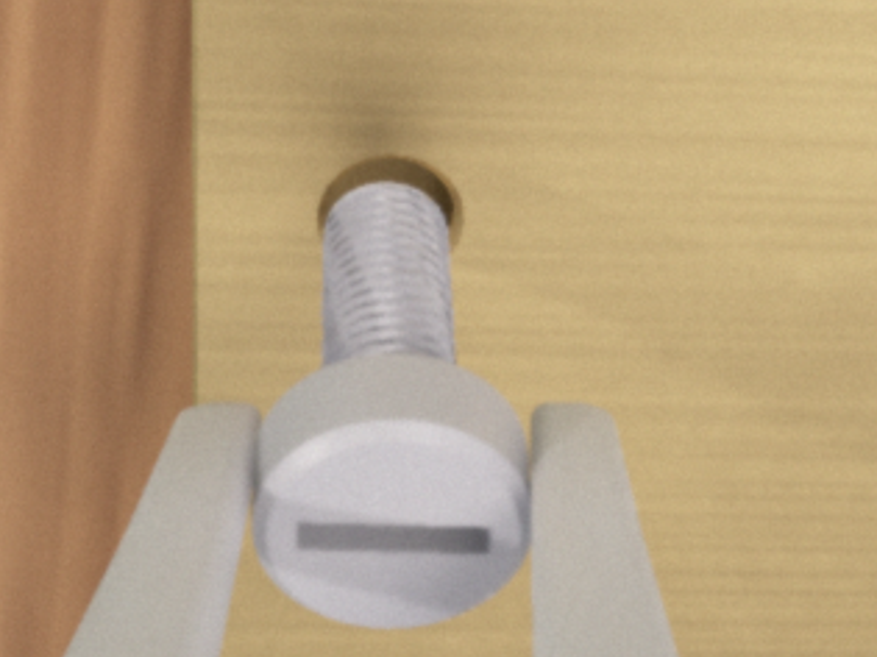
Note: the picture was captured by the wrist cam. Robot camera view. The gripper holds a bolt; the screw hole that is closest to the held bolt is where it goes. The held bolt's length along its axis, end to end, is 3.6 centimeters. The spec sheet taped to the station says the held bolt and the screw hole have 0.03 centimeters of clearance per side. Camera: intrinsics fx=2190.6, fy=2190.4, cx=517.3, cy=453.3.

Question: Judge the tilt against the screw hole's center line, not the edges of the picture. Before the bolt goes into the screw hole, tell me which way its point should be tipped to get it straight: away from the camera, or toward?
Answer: Away
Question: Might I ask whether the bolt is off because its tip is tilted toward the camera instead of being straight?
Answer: Yes
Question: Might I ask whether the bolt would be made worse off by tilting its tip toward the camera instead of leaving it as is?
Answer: Yes
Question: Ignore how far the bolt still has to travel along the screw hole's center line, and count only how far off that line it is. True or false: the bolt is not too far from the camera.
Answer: True
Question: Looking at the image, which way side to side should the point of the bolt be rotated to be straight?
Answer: Left
